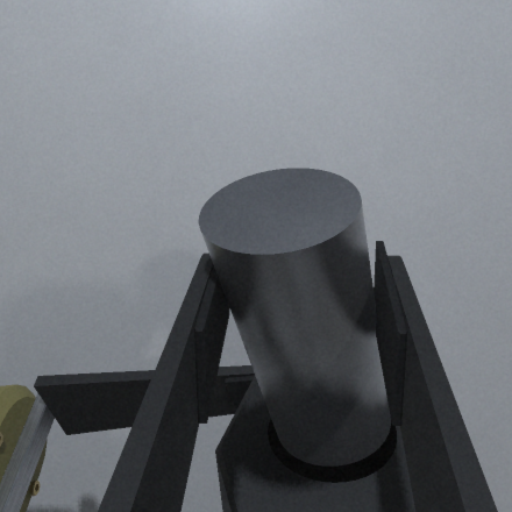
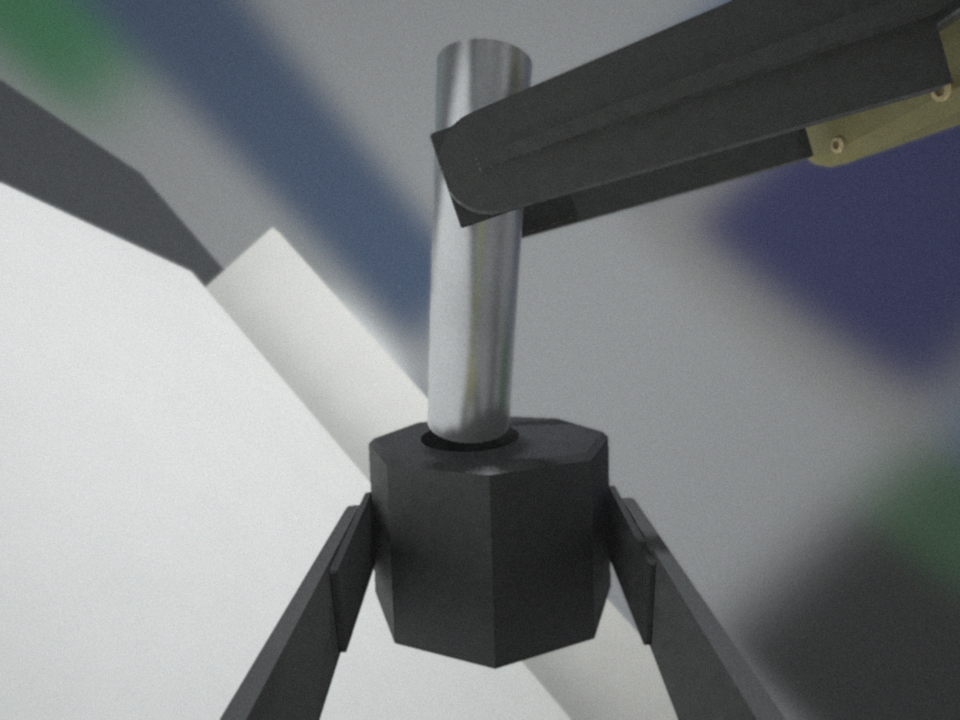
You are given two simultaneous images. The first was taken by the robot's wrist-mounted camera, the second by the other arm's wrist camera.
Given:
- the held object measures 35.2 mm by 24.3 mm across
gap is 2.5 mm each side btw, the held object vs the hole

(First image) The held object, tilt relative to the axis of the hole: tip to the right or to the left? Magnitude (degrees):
Right, 8.7°
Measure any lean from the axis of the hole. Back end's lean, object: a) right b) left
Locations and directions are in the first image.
b
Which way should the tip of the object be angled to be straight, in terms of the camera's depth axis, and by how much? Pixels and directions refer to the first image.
Toward the camera, 5.5°
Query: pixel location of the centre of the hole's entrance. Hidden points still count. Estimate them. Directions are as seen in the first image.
(332, 431)
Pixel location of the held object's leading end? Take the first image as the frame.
(333, 422)
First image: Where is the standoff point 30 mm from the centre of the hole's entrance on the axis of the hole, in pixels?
(336, 372)
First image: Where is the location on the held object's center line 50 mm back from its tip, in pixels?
(309, 329)
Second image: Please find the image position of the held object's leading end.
(468, 420)
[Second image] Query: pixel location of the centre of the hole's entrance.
(470, 435)
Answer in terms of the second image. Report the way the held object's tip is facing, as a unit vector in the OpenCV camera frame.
[-0.05, 0.97, 0.22]
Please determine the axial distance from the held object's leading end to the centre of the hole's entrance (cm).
0.45 cm
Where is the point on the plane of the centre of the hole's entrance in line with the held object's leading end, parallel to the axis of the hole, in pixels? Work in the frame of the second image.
(469, 435)
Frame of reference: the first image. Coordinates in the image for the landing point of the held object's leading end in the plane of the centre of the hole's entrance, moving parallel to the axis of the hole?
(332, 430)
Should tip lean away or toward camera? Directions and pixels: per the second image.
toward
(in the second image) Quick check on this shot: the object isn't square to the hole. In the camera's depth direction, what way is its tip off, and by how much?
Away from the camera, 9.4°
